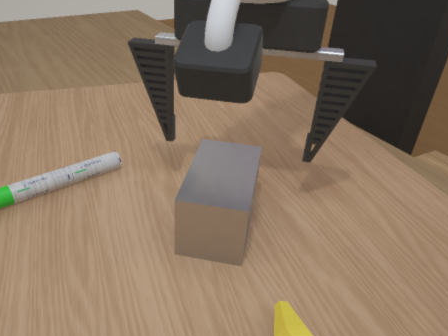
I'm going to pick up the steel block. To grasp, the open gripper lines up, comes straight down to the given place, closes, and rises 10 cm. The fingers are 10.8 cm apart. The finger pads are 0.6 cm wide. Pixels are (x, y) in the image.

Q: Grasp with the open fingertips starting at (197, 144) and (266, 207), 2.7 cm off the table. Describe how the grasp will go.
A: It slips out as the fingers close.
